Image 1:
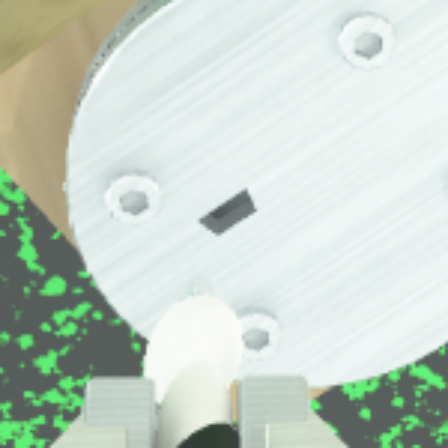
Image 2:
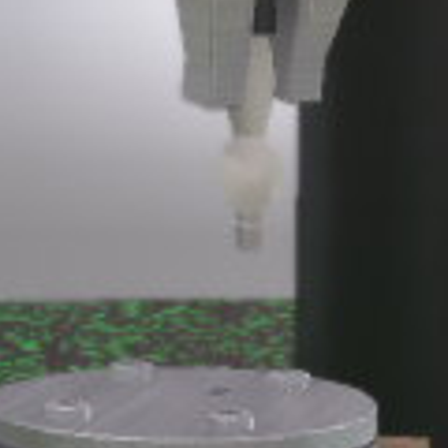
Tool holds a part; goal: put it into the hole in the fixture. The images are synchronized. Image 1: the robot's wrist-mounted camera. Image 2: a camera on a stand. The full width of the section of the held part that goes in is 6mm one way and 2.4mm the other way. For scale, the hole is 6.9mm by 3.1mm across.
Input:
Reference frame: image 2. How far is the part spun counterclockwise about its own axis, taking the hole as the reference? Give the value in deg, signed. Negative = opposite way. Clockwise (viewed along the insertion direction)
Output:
+28

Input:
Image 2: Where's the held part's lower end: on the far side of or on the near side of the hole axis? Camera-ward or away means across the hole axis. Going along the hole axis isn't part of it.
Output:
Far side

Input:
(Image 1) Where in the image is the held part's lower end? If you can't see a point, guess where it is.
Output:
(194, 296)

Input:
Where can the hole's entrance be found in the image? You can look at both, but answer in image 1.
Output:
(229, 213)

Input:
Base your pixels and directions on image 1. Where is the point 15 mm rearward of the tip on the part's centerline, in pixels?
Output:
(193, 381)

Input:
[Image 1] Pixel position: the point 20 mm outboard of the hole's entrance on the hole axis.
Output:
(232, 308)

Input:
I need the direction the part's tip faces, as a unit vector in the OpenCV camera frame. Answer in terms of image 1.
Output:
[-0.10, -0.41, 0.90]

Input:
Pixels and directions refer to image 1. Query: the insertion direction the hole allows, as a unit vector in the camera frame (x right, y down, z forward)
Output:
[-0.10, -0.41, 0.90]

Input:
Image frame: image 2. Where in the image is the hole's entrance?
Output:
(216, 391)

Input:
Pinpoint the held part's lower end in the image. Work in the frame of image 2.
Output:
(247, 248)

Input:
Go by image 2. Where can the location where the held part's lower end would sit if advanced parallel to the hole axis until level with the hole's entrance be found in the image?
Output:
(244, 389)

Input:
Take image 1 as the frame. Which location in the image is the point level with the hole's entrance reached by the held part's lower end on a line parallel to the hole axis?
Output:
(194, 203)

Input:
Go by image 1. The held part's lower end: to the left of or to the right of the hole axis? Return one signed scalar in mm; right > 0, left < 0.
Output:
-3.9

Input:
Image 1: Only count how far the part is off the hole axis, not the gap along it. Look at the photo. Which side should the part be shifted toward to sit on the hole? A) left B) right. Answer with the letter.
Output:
B

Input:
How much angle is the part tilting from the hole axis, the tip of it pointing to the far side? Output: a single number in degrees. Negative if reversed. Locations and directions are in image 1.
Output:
0
